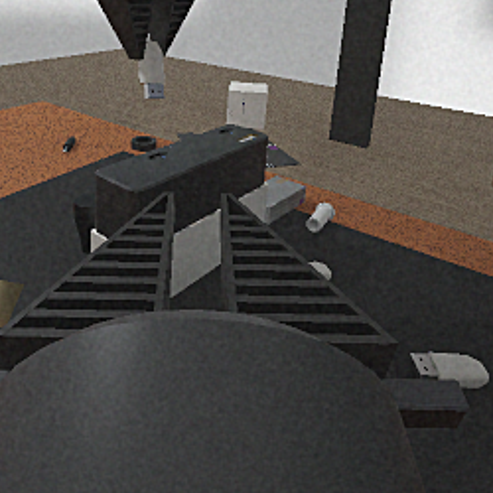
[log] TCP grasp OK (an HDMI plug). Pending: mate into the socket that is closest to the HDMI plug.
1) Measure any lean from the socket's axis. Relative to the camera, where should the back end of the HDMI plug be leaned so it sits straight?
Toward the camera

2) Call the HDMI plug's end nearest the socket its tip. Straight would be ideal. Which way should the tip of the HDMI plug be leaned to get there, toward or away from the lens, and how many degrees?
Away from the lens, 20.0°

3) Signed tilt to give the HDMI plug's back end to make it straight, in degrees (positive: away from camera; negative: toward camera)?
-20.0°

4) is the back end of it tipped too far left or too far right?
left

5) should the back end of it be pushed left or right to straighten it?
right

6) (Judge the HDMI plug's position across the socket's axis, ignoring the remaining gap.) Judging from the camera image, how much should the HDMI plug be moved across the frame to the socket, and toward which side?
3.0 mm toward the right

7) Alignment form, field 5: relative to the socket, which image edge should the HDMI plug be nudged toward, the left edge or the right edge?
Right edge
